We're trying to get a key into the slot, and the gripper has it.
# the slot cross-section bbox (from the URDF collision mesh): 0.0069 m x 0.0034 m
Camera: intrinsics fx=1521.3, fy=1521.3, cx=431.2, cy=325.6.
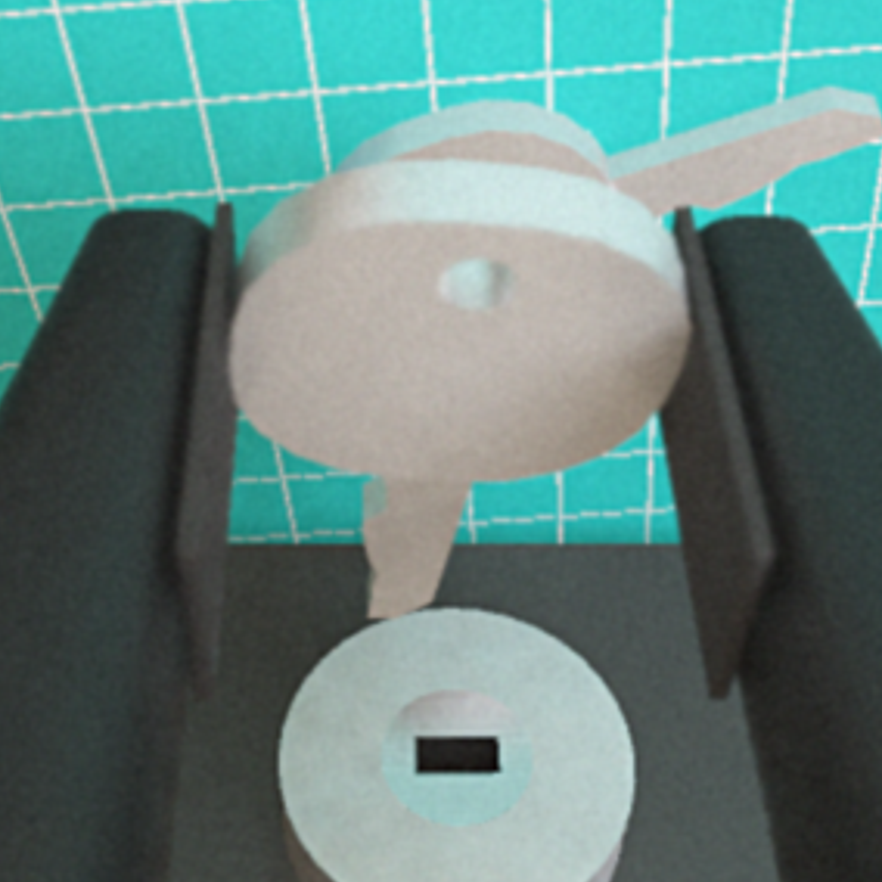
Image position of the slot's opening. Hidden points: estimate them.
[457, 755]

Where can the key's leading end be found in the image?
[381, 600]

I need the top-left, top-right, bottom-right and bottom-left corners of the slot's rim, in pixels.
[413, 737], [498, 736], [501, 774], [414, 774]

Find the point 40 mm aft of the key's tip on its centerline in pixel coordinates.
[481, 245]

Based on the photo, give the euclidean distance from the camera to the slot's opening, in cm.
12.7 cm

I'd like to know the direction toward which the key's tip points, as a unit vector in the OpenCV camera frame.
[-0.15, 0.58, 0.80]

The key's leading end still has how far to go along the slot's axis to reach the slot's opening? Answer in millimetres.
20.7 mm

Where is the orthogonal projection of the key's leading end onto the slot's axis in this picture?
[471, 602]

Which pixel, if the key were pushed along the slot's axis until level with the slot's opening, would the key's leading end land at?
[377, 754]

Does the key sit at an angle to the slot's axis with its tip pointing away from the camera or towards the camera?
Away

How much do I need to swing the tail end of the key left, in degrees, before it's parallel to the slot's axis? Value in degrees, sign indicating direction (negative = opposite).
+7.0

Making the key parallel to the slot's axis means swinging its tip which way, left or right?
Right

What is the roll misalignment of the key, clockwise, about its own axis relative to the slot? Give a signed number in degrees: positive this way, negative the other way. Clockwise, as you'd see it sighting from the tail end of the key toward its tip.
0.0
